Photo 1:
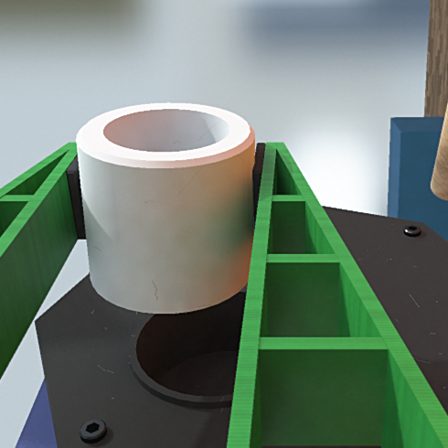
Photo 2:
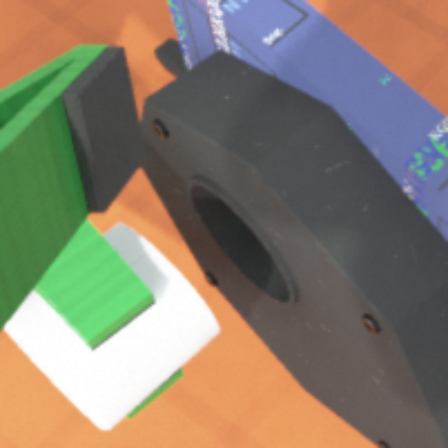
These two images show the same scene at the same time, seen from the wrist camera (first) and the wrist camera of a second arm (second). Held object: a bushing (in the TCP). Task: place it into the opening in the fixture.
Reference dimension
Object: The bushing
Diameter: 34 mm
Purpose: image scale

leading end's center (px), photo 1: (173, 266)
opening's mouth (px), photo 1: (218, 337)
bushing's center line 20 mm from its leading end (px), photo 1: (169, 181)
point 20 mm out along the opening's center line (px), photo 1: (213, 263)
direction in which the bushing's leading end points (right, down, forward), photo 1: [-0.04, 0.91, 0.42]
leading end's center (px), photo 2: (168, 278)
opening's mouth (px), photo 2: (239, 244)
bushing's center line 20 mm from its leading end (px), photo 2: (95, 339)
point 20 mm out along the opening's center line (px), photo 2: (171, 297)
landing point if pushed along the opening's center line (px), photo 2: (235, 227)
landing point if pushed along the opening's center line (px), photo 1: (180, 338)

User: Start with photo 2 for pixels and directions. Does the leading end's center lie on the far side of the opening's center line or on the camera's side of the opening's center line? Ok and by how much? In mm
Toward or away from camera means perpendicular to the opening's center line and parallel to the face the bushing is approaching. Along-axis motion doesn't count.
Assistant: 7.7 mm to the camera's side

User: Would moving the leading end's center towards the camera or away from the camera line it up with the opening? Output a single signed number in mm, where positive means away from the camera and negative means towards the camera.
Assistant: 7.7

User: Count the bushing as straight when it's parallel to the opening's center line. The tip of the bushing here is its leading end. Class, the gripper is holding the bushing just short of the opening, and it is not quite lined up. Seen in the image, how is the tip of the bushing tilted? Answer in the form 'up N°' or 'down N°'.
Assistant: up 3°

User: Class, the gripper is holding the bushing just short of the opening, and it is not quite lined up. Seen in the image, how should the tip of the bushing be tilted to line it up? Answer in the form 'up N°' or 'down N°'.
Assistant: down 3°

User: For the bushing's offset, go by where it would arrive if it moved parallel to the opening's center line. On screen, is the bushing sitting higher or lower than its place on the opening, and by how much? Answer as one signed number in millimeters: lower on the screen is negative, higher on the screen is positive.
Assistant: +3.8 mm

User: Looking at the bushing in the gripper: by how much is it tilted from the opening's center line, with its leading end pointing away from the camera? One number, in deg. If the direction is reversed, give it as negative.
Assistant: -1

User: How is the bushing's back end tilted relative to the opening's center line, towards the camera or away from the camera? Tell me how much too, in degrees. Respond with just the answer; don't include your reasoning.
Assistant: 1° away
